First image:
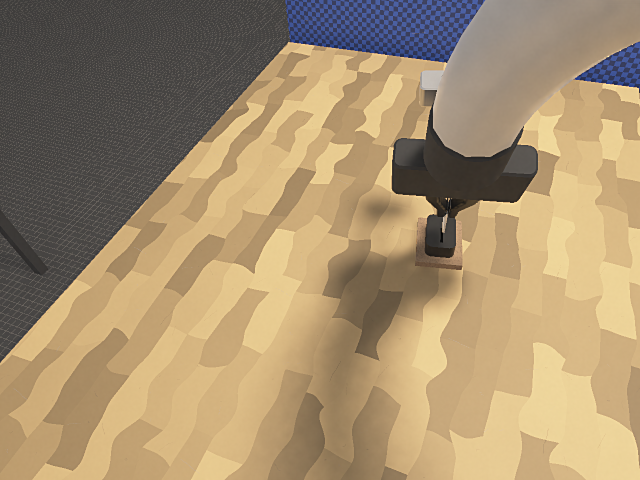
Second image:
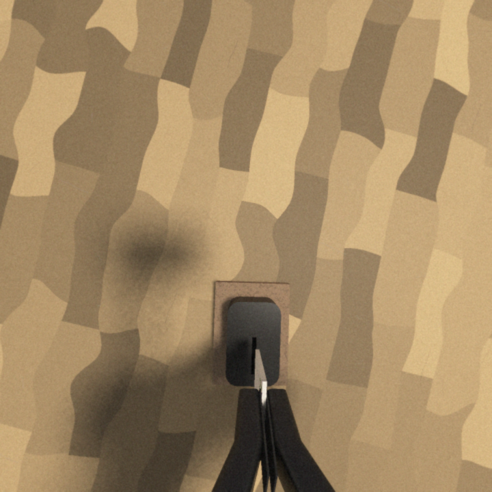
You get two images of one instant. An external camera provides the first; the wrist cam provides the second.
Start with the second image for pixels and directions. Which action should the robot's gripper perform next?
It's lined up and straight, so guide it straight in.
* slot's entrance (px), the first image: (441, 235)
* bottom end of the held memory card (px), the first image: (443, 225)
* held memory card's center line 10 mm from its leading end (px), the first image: (444, 219)
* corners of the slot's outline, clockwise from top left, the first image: (440, 227), (442, 228), (442, 242), (440, 242)
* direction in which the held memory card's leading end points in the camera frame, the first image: [0.05, 0.66, 0.75]
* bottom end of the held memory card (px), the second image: (256, 369)
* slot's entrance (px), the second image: (253, 355)
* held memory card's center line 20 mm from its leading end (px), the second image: (260, 391)
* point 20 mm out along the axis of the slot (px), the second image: (256, 372)
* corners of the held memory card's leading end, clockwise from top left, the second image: (255, 349), (259, 349), (257, 390), (254, 390)
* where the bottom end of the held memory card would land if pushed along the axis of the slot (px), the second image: (254, 355)
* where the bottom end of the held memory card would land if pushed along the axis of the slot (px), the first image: (441, 235)
